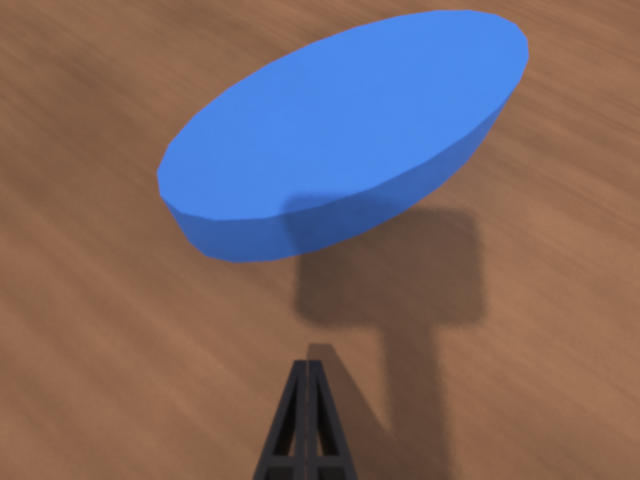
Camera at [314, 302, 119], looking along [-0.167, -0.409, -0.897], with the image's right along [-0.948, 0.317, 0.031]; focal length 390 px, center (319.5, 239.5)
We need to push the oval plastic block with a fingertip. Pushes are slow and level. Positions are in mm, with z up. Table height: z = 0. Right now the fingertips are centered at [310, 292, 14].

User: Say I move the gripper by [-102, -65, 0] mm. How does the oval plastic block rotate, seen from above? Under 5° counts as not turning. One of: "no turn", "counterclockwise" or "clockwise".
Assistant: no turn
